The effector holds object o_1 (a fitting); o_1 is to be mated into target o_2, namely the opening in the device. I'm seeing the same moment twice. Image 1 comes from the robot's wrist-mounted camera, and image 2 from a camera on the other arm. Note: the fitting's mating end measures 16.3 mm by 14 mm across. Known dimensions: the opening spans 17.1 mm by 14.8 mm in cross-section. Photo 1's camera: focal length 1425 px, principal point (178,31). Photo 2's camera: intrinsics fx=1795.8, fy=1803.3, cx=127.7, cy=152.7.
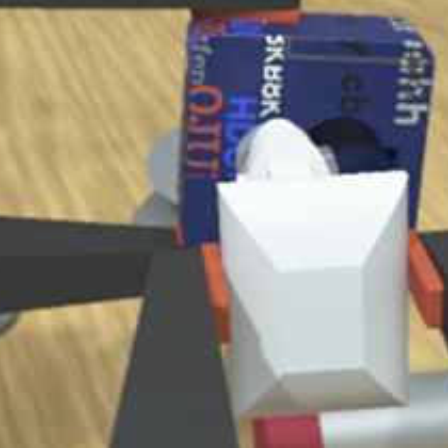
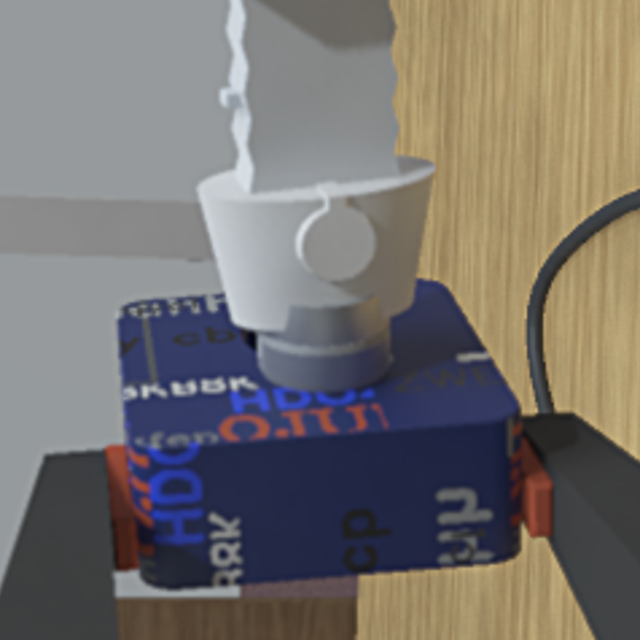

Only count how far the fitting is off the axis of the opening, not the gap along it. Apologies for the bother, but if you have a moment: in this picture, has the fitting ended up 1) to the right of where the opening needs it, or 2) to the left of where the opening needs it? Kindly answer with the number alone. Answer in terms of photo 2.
1
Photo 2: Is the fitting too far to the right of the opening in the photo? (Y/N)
Y
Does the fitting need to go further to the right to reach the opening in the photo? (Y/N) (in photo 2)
N
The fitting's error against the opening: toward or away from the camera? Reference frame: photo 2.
Toward
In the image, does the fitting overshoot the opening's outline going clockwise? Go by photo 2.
No.
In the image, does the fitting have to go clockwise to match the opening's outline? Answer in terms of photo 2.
Yes.
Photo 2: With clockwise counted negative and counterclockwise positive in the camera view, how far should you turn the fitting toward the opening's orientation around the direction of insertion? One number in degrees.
-6°
